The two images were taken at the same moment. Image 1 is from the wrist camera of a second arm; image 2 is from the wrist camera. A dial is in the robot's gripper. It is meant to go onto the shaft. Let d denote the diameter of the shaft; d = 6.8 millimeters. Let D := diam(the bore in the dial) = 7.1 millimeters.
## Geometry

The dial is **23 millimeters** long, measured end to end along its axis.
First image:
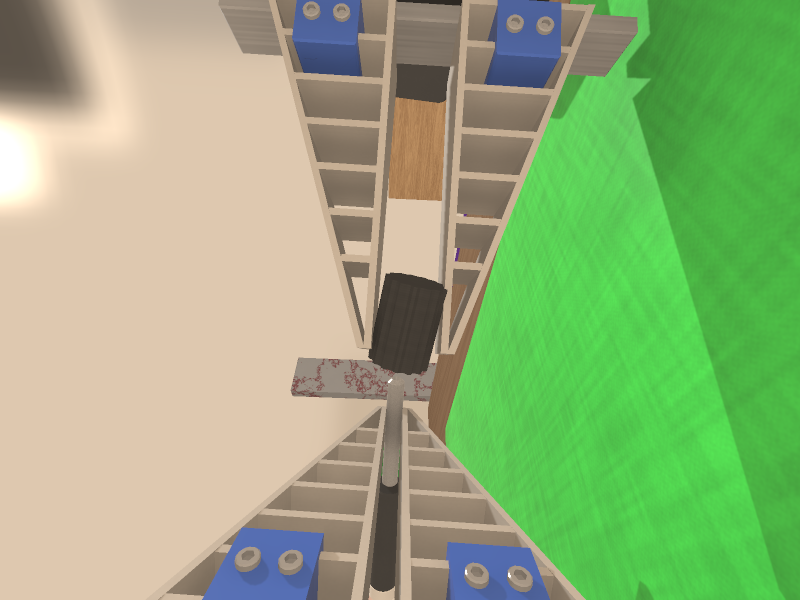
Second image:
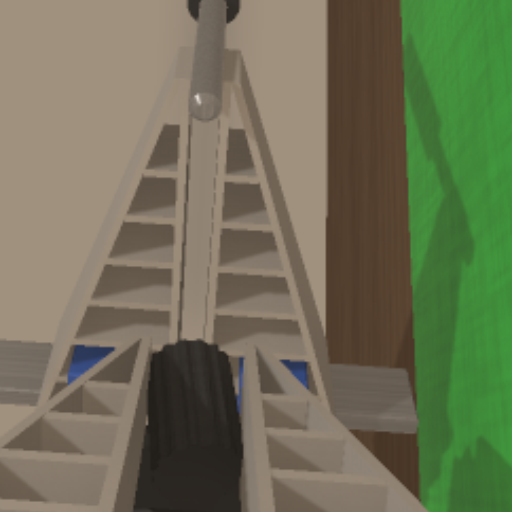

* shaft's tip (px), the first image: (396, 378)
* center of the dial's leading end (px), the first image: (398, 360)
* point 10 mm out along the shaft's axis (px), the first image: (398, 355)
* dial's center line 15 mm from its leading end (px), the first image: (410, 309)
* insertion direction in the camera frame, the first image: [-0.06, 0.97, 0.23]
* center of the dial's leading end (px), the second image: (187, 368)
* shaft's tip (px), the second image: (204, 111)
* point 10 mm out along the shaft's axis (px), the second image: (202, 139)
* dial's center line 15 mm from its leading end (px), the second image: (195, 434)
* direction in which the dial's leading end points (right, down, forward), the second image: [-0.10, -0.52, 0.85]
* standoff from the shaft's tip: 26.0 mm
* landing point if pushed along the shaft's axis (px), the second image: (194, 276)
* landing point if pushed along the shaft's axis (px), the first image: (392, 442)
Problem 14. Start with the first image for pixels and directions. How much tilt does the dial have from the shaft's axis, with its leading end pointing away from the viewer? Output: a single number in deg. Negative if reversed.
0
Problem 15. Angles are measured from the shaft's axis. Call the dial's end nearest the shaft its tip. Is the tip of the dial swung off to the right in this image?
No.
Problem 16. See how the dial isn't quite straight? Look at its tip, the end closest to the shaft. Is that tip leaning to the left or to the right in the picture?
Left
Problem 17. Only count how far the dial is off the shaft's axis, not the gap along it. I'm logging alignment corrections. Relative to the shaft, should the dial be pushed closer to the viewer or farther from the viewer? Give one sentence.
It should be pushed farther from the viewer.
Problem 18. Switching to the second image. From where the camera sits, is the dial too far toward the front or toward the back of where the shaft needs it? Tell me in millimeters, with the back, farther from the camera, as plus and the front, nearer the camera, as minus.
+44.2 mm
